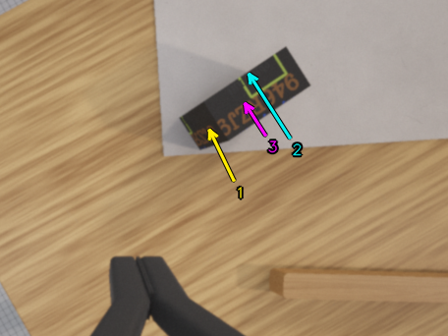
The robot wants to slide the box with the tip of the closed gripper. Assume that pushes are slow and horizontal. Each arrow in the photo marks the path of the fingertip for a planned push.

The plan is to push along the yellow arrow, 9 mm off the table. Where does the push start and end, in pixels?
From (233, 180) to (209, 130)

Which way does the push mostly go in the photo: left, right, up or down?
up

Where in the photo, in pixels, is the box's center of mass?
(239, 103)

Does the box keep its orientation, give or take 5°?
No
